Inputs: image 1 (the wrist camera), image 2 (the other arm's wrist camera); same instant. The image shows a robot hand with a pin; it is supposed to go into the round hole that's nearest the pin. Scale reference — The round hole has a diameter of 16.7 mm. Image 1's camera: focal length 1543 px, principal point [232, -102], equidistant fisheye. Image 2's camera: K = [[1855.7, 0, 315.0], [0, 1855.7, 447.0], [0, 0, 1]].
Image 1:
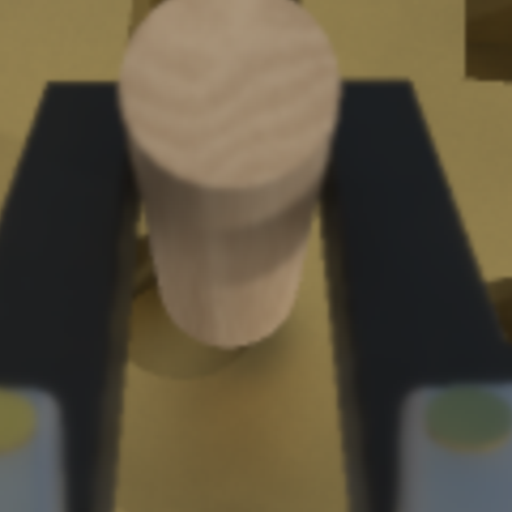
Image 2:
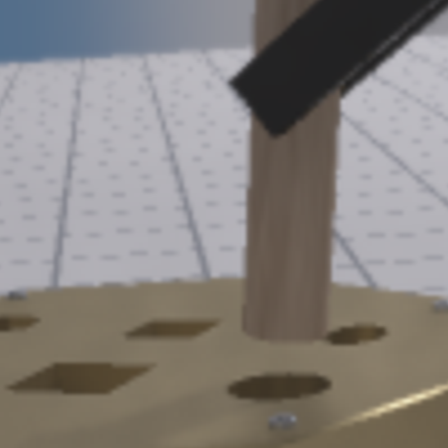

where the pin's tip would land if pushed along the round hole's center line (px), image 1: [228, 302]
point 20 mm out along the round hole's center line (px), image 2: [271, 259]
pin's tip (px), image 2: [285, 331]
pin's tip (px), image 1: [228, 279]

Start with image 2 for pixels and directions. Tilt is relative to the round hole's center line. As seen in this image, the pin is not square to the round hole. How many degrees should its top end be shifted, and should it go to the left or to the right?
6 degrees, to the left
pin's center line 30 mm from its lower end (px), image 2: [294, 140]
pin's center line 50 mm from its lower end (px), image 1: [229, 123]
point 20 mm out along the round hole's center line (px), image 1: [175, 235]

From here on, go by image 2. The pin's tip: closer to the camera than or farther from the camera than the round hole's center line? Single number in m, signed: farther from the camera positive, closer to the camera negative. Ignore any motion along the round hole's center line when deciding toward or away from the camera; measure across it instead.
0.005

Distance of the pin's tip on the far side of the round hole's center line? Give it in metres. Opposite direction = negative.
0.005

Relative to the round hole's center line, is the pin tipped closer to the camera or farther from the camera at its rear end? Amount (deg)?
closer, 2°

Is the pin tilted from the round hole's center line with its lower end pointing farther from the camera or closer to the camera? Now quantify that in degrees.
farther, 2°
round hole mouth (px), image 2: [279, 386]
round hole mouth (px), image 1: [182, 301]
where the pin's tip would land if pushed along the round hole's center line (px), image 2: [288, 378]
